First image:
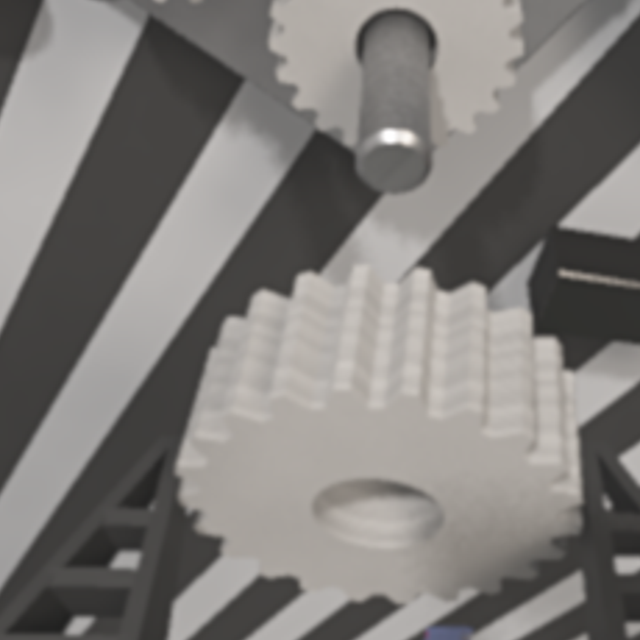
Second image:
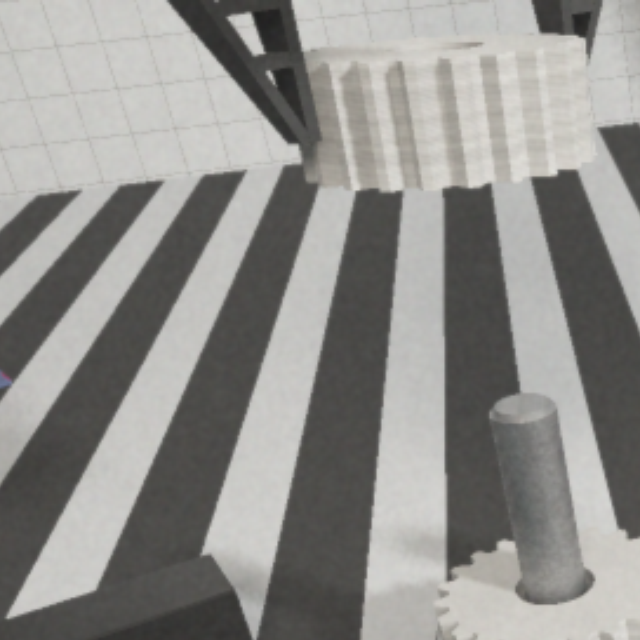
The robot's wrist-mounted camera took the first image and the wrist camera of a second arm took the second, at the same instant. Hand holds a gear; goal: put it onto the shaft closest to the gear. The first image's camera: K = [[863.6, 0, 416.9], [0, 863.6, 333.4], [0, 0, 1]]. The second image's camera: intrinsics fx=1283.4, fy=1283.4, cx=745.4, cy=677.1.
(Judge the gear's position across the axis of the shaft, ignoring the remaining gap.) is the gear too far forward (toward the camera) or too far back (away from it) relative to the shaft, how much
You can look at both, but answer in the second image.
too far back, 7 mm
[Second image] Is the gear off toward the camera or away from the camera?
away from the camera
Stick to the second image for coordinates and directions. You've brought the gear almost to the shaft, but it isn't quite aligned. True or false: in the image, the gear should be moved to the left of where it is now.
False
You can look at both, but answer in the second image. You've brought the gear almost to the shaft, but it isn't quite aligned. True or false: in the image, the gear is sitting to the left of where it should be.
True
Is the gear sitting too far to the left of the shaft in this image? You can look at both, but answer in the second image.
Yes
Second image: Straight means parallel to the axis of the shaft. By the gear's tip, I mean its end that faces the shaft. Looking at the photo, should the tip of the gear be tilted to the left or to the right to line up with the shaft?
To the right.
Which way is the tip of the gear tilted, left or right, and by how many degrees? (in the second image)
Left, 3 degrees
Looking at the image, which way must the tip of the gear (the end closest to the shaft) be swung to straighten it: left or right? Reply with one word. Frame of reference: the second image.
right
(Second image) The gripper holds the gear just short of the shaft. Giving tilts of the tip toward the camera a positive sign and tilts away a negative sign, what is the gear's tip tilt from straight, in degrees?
+4°
